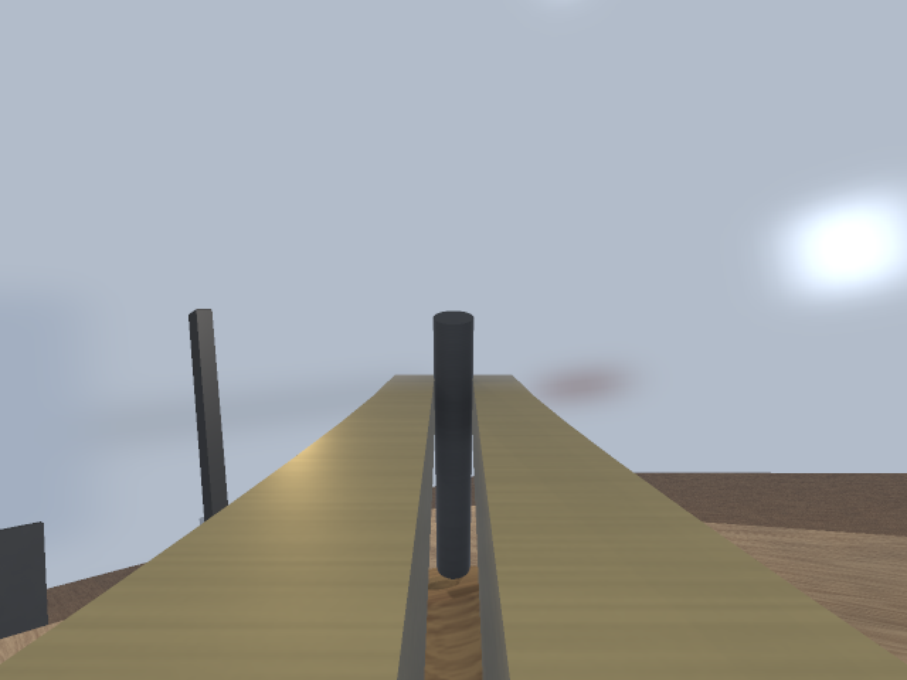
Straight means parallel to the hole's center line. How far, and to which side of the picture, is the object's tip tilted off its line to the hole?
5° to the left
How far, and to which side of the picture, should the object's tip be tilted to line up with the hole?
5° to the right
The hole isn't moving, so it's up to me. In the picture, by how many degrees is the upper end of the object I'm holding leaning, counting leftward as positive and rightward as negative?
-5°
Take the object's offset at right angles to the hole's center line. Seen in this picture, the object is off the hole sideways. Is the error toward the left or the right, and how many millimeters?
Toward the right, 3 mm
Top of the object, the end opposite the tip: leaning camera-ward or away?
Camera-ward
